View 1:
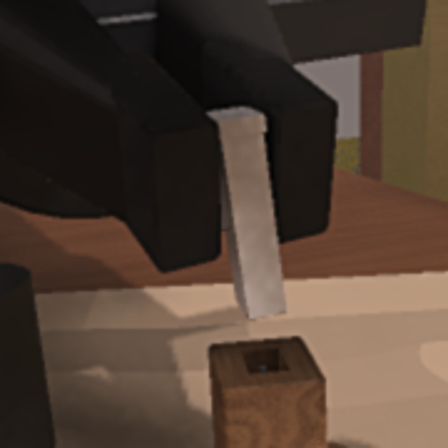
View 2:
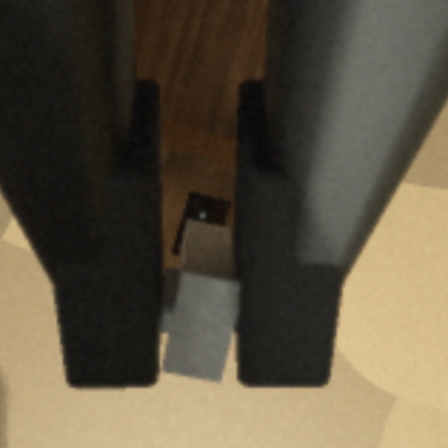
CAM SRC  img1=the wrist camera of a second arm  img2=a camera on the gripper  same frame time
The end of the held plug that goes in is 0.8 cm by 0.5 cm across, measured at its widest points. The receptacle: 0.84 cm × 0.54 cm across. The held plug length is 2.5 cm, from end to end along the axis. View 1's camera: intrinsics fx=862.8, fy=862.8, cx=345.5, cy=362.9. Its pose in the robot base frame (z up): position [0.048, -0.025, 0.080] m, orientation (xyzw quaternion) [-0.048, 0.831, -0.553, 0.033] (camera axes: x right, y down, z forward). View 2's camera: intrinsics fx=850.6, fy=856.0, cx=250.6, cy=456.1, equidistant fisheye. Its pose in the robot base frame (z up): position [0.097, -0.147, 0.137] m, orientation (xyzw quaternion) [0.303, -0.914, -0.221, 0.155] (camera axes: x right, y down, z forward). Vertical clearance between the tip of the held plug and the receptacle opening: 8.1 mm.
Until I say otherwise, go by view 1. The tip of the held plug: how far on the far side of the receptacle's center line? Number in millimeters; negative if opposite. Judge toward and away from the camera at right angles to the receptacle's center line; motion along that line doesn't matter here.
-1.4
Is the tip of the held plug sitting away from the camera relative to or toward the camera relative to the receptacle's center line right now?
Toward
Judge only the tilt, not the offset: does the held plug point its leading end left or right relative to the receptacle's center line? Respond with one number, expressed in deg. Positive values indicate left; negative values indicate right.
-5.6
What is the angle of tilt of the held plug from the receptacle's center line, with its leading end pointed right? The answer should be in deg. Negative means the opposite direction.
5.6
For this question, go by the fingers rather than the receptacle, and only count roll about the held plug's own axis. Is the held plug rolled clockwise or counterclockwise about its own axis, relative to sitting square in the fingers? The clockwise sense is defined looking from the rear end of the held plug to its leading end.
Clockwise
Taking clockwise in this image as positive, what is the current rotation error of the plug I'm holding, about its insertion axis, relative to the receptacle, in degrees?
-4.6°
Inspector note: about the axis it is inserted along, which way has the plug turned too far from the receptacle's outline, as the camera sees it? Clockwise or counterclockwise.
counterclockwise
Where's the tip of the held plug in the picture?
(261,308)
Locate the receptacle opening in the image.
(264,360)
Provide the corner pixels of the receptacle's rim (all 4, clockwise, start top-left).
(240,351), (278,347), (289,370), (248,374)
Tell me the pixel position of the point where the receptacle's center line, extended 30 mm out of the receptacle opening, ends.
(254,136)
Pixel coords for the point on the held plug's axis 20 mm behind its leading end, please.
(238,155)
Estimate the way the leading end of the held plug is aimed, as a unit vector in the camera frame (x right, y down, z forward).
[0.10, 0.91, 0.40]
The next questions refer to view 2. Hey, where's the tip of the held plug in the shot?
(201,256)
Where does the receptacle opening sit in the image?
(200,228)
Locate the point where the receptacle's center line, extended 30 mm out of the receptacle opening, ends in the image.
(232,311)
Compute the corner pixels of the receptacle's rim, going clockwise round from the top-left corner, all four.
(189,190), (232,202), (211,264), (170,254)
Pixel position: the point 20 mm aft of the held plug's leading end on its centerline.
(201,311)
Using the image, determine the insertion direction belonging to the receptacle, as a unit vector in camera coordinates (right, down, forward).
[-0.15, -0.50, 0.85]
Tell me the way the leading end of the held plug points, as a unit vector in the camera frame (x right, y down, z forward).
[-0.06, -0.47, 0.88]
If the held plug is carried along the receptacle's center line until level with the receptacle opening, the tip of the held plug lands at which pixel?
(195,237)
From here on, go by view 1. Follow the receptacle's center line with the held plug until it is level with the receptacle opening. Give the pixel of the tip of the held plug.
(263,364)
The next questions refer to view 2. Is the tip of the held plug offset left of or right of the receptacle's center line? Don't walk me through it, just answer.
Left
